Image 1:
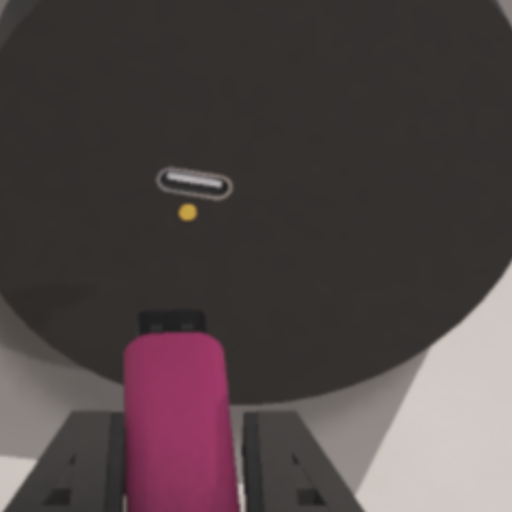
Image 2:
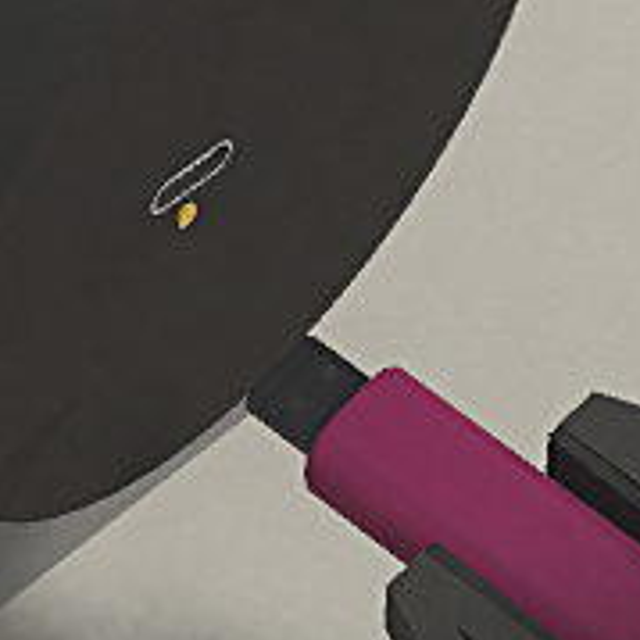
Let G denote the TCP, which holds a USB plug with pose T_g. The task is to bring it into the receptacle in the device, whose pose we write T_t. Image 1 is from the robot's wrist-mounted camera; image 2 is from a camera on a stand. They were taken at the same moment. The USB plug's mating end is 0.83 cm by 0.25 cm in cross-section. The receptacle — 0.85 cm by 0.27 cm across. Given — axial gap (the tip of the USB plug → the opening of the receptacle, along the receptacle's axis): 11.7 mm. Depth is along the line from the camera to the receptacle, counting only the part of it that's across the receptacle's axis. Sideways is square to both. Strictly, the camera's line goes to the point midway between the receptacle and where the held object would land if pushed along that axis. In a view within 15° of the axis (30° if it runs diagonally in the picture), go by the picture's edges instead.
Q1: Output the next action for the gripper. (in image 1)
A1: Roll the USB plug 12 deg clockwise, as seen from its rear end. Move the USB plug 3 mm to the right and 11 mm toward the viewer. Then guide it straight in.
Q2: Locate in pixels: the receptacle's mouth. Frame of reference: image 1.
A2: [194, 183]
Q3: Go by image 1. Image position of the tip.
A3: [170, 316]
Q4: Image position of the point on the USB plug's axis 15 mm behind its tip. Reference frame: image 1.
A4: [176, 408]
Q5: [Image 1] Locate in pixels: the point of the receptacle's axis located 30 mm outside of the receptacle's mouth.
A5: [202, 353]
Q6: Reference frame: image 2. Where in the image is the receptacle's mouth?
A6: [191, 176]
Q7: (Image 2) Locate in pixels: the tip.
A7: [277, 371]
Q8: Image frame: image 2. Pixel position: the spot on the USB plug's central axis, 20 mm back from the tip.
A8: [486, 527]
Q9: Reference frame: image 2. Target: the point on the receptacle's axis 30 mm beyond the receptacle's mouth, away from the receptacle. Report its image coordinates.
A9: [498, 410]
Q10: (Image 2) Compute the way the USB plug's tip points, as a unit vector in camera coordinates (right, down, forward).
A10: [-0.72, -0.49, 0.49]
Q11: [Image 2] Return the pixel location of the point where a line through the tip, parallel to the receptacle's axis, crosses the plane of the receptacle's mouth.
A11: [164, 282]
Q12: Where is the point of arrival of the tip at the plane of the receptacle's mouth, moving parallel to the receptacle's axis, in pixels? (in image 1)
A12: [169, 256]
